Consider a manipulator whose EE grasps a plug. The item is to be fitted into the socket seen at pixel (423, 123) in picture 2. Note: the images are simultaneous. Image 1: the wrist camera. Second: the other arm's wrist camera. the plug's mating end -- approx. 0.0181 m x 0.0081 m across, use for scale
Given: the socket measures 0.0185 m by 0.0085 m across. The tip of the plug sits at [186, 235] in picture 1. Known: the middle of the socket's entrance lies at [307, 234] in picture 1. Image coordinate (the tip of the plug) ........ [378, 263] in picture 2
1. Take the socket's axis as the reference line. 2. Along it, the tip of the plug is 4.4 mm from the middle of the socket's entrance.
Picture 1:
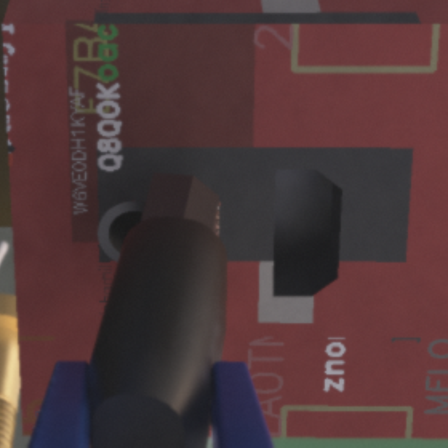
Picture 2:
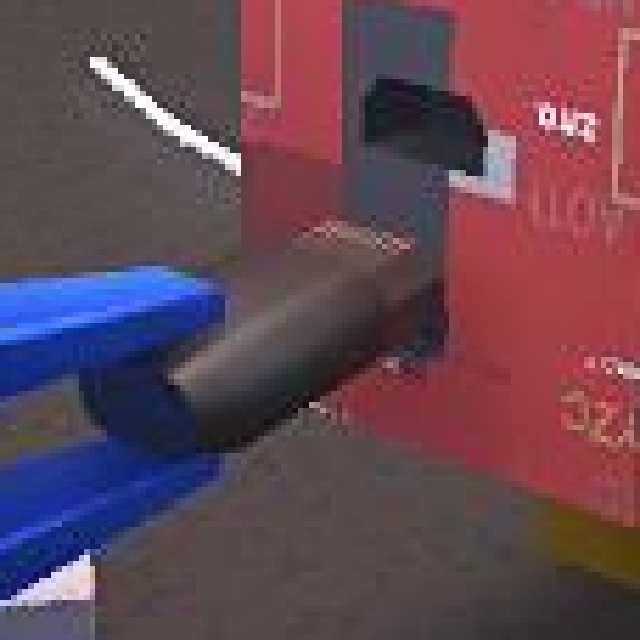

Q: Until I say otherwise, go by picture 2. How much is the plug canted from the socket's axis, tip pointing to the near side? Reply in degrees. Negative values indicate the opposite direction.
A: -2
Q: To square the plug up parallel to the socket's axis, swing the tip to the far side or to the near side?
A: near side
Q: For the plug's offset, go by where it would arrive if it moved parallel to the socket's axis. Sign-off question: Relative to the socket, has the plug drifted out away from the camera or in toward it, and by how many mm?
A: Out away from the camera, 8.3 mm
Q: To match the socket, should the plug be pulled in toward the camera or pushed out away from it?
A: Pulled in
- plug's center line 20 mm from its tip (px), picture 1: [164, 335]
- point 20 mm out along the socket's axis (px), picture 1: [320, 318]
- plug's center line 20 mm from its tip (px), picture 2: [263, 332]
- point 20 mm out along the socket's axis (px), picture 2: [293, 158]
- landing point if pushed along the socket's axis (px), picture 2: [405, 254]
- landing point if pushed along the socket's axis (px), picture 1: [186, 218]
